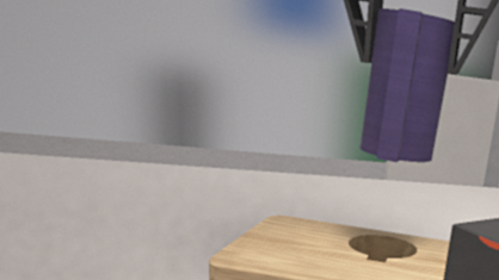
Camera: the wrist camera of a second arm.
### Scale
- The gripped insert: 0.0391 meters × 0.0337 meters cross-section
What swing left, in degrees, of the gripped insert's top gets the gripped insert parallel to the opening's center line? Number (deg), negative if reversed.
2
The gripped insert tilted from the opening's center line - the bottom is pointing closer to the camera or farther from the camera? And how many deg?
0°
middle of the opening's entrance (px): x=383, y=246
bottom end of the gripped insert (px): x=396, y=153
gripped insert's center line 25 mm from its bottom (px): x=405, y=98
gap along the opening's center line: 45 mm
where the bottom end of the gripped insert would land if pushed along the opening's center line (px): x=384, y=245
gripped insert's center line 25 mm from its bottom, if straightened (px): x=402, y=97
